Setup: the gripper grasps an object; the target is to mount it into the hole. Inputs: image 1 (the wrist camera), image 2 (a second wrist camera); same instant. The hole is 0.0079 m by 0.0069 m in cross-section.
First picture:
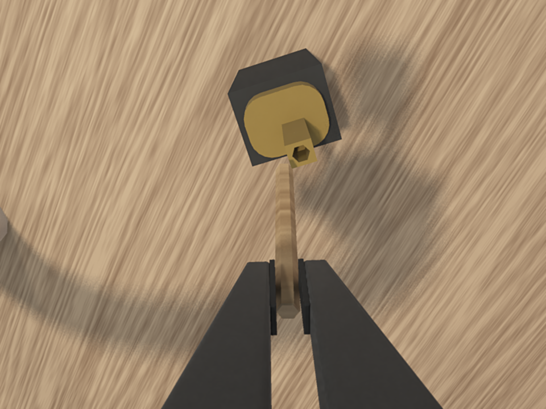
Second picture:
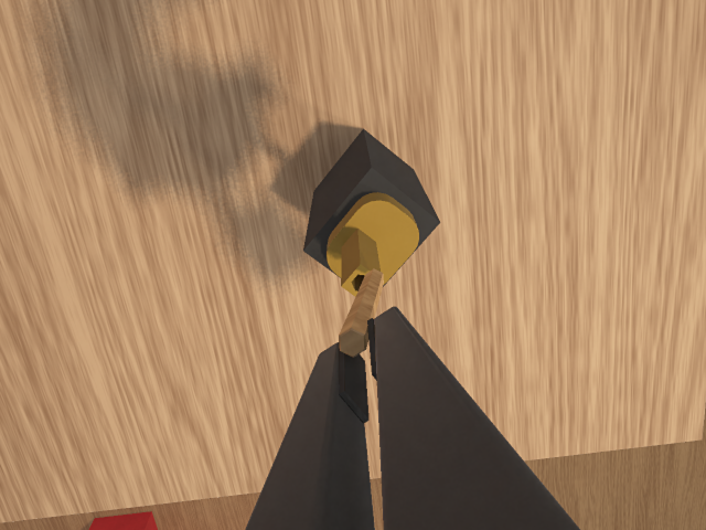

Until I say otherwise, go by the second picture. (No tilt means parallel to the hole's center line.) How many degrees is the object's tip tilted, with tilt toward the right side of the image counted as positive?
6°
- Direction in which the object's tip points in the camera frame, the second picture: [0.11, -0.16, 0.98]
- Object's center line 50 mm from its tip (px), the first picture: (286, 248)
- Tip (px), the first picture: (284, 169)
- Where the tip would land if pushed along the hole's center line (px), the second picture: (373, 265)
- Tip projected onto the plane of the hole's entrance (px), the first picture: (283, 161)
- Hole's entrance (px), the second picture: (361, 283)

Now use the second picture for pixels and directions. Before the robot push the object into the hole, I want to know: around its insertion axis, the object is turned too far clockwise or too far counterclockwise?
Too far clockwise

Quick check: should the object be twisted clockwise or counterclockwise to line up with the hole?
counterclockwise

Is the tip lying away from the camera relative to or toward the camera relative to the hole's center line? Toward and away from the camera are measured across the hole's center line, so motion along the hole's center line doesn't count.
Toward

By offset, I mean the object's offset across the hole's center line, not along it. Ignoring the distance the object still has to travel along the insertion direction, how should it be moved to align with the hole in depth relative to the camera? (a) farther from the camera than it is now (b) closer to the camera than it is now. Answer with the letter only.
a
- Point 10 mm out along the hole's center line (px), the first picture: (302, 160)
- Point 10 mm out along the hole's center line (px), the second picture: (362, 294)
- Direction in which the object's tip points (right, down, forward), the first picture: [0.01, -0.57, 0.82]
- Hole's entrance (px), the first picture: (301, 153)

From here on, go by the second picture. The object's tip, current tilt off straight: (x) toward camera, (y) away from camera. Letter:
y

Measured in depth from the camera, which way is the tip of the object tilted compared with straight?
Away from the camera
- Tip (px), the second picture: (374, 278)
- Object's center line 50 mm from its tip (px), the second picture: (362, 313)
